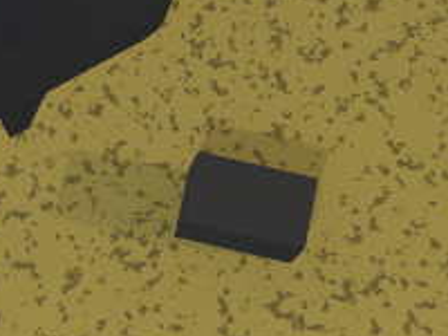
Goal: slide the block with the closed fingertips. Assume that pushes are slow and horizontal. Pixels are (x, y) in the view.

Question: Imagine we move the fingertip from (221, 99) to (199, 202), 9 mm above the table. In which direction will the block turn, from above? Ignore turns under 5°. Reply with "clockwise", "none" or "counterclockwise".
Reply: counterclockwise
